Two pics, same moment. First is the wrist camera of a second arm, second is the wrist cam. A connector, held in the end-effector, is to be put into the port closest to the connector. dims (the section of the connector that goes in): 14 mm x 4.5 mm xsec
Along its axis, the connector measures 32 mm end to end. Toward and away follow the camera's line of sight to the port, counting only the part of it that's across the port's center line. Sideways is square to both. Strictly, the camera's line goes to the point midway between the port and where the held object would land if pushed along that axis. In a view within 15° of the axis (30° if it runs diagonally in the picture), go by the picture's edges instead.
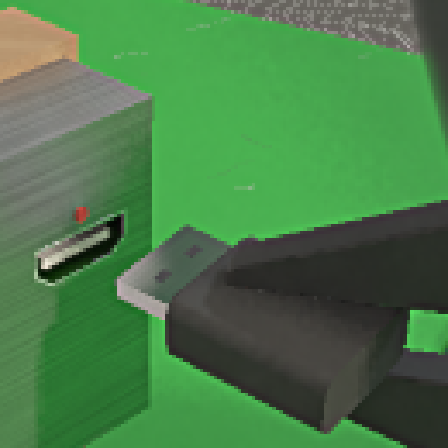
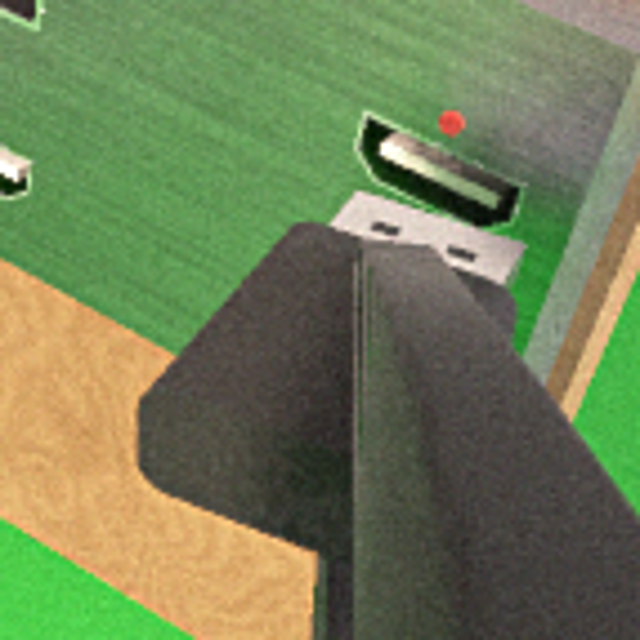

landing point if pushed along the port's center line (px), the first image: (105, 240)
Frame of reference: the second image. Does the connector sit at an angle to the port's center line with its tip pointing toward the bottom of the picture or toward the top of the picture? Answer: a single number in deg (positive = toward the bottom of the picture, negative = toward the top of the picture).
-8
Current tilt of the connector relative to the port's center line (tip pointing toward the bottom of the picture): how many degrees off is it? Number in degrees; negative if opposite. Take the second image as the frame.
-8
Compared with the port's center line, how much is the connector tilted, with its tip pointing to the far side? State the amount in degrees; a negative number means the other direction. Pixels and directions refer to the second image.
+1
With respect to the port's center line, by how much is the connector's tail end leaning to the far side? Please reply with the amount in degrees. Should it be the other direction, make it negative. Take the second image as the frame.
-1
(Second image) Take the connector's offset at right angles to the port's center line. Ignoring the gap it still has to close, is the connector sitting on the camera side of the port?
Yes
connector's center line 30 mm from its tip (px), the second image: (278, 466)
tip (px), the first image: (150, 264)
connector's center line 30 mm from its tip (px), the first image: (355, 363)
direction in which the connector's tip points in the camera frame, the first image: [-0.79, -0.40, 0.46]
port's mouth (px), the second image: (434, 177)
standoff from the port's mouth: 8 mm
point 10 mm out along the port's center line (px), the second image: (380, 222)
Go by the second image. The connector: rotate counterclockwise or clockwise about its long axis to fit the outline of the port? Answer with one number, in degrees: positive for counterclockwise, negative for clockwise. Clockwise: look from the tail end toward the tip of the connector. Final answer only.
-5
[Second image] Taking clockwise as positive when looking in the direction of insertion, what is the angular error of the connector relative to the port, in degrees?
-5°
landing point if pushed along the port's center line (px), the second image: (478, 201)
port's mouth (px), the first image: (81, 250)
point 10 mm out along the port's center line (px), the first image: (136, 281)
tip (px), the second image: (436, 239)
